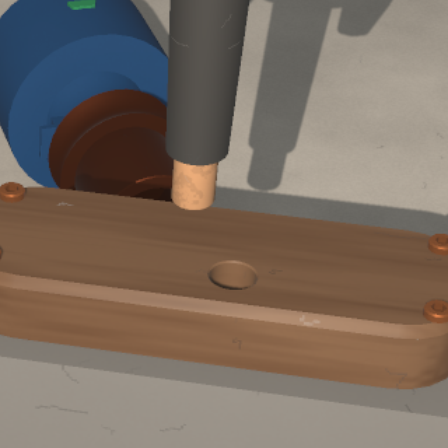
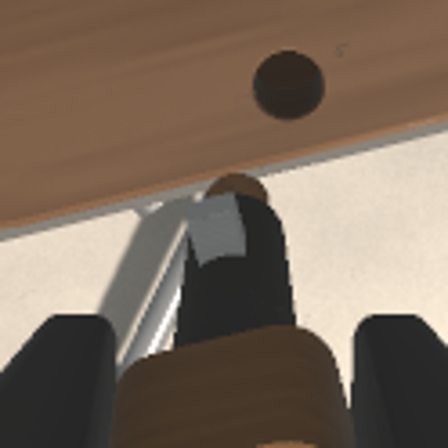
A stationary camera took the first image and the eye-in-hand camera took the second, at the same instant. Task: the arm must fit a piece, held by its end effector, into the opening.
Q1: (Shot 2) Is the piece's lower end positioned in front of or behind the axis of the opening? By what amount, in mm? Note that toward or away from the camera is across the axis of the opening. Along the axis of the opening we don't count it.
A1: behind, 6.5 mm
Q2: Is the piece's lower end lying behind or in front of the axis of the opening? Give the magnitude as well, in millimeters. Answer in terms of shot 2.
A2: behind, 6.5 mm
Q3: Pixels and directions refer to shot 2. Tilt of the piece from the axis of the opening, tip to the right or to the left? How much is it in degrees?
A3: 0°
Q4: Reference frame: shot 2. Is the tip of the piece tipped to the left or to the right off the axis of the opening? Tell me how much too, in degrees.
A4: 0°
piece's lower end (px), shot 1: (192, 198)
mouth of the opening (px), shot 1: (233, 275)
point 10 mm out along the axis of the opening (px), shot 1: (238, 223)
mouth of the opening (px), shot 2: (288, 85)
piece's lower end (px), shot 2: (237, 202)
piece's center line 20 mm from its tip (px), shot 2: (236, 287)
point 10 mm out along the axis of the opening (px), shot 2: (290, 117)
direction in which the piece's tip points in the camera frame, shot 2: [0.00, -0.48, 0.87]
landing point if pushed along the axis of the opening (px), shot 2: (237, 142)
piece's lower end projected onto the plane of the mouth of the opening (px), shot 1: (185, 287)
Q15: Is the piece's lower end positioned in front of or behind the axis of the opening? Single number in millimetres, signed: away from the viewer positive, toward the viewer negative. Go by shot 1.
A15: -4.5
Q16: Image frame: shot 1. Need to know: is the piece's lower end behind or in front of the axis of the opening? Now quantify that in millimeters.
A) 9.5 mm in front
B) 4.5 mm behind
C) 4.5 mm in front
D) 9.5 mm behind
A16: C
